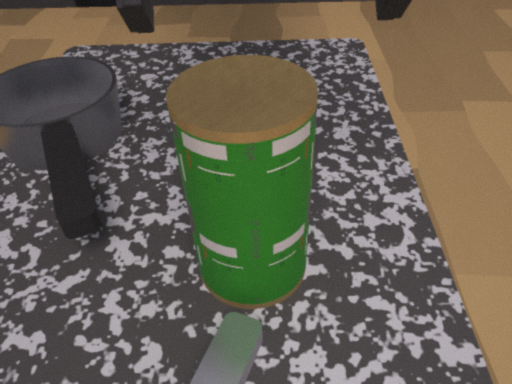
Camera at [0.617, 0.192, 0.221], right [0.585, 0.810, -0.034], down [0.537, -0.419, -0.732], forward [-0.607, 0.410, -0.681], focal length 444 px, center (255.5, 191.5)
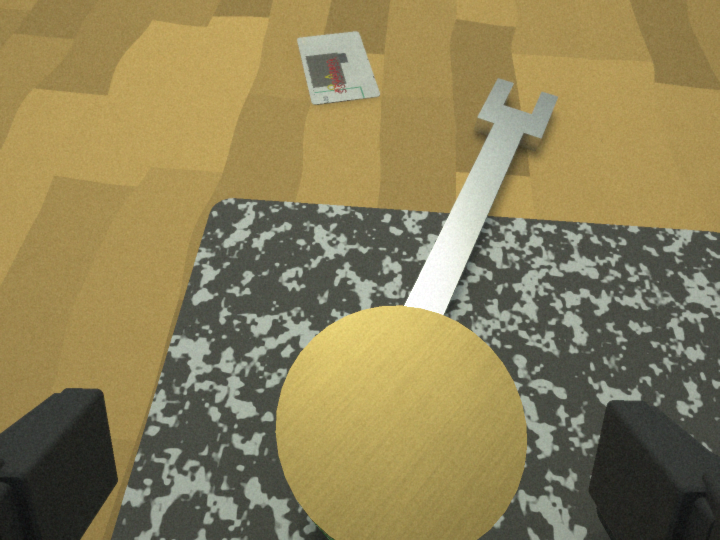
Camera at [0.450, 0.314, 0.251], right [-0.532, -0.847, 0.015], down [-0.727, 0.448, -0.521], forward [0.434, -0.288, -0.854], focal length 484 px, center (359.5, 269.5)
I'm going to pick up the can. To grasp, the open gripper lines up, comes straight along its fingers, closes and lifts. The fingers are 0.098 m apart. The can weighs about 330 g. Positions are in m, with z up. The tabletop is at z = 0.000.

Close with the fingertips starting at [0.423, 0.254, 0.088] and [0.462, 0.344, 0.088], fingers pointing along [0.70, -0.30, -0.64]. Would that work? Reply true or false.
false

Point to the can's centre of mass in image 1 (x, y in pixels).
[248, 191]
